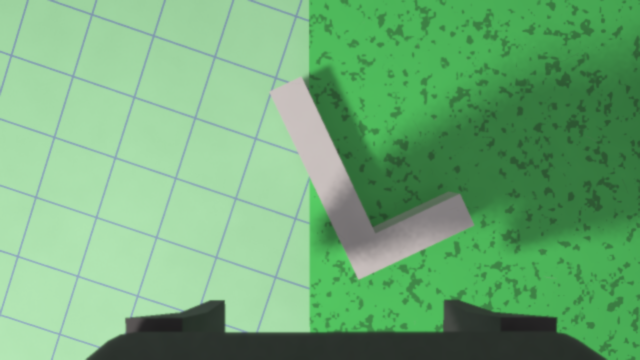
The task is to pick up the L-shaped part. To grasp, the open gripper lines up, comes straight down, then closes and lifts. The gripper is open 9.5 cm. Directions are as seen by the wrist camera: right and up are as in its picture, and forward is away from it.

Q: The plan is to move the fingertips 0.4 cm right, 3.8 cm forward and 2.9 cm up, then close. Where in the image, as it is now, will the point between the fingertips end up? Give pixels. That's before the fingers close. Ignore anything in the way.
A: (338, 236)

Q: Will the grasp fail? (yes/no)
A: yes

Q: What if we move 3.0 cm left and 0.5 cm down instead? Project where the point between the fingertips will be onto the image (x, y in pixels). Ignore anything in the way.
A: (265, 328)

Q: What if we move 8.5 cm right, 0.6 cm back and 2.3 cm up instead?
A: (537, 267)
